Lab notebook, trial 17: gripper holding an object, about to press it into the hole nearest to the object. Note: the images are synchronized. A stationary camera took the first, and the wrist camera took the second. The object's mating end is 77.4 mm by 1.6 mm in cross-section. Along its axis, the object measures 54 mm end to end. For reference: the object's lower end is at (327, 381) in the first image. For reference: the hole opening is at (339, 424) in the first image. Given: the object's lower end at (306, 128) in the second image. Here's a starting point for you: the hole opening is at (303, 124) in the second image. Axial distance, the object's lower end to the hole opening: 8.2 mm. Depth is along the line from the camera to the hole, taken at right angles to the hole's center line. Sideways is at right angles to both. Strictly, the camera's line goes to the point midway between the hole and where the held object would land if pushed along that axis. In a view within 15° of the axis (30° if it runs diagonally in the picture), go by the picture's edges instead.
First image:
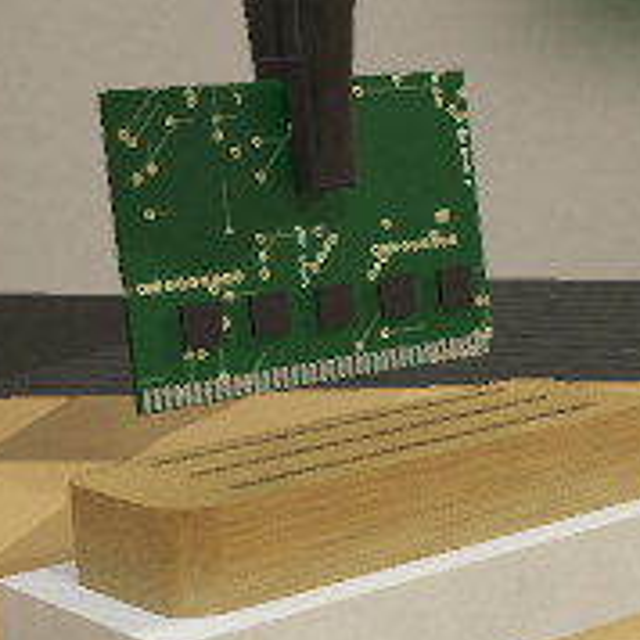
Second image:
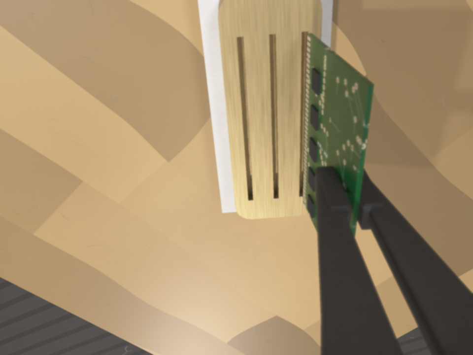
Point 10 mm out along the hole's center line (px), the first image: (335, 370)

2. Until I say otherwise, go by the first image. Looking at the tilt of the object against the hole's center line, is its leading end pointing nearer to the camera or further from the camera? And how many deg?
6° nearer

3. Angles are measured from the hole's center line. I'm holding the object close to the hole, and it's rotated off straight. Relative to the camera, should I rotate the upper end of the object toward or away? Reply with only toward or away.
toward
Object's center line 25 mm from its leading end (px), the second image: (325, 157)
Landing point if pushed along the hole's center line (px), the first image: (330, 426)
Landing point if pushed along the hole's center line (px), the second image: (303, 119)
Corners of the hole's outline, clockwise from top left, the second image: (301, 33), (308, 33), (304, 195), (299, 195)
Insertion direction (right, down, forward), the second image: [-0.03, -0.54, 0.84]
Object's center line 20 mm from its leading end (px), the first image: (314, 271)
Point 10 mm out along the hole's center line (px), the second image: (307, 134)
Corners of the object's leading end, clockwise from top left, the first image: (145, 413), (482, 353), (487, 353), (150, 414)

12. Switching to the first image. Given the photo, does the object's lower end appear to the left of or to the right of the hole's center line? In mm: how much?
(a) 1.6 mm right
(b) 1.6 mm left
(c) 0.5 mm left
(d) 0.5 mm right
b

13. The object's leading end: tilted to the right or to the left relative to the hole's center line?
Right

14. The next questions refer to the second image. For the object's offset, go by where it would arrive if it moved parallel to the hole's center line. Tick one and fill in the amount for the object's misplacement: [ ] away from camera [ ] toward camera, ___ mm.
Toward camera, 1.8 mm

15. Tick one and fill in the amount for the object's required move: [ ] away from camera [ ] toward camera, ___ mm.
Away from camera, 1.8 mm
